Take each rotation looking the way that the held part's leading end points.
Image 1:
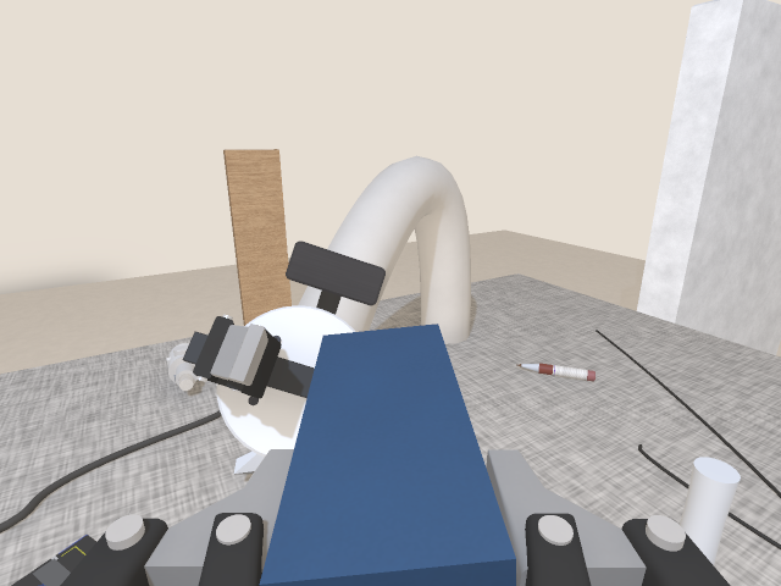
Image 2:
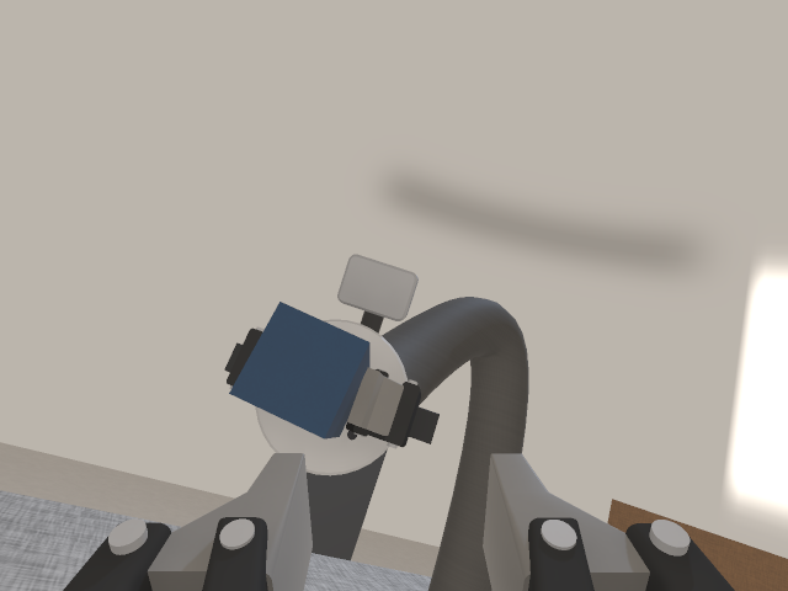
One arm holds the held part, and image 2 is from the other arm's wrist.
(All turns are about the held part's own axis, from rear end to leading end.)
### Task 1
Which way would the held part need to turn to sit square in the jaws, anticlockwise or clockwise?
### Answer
Clockwise

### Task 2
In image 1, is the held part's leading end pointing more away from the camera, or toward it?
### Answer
Away
